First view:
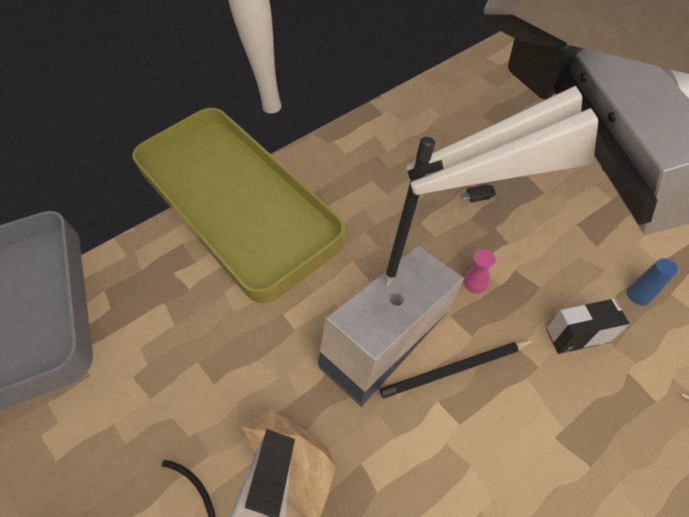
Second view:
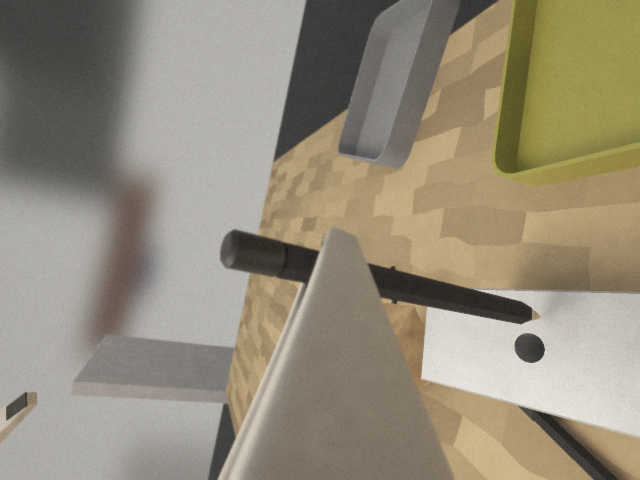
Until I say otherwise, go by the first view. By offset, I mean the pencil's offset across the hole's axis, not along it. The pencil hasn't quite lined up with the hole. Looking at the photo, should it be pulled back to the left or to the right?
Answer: It should be pulled back to the right.

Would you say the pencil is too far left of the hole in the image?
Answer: Yes

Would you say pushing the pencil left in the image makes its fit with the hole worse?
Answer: Yes

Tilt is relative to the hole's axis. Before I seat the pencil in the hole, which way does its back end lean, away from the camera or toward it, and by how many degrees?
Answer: Toward the camera, by 2 degrees.

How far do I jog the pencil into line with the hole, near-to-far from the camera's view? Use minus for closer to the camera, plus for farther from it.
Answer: -9.1 mm

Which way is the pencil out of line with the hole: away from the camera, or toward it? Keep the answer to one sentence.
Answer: It is out of line away from the camera.

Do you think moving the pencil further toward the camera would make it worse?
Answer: No
